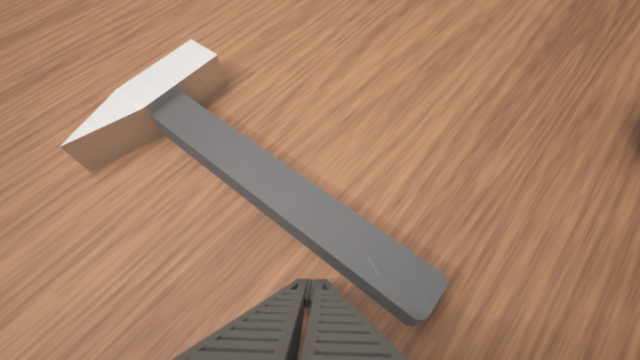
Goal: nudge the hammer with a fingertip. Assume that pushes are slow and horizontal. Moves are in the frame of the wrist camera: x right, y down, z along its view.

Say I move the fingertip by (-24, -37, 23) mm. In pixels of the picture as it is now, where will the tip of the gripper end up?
(264, 192)

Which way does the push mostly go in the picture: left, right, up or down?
up

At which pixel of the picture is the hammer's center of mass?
(172, 106)

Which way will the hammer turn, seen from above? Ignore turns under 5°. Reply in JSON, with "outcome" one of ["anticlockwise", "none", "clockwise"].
{"outcome": "anticlockwise"}
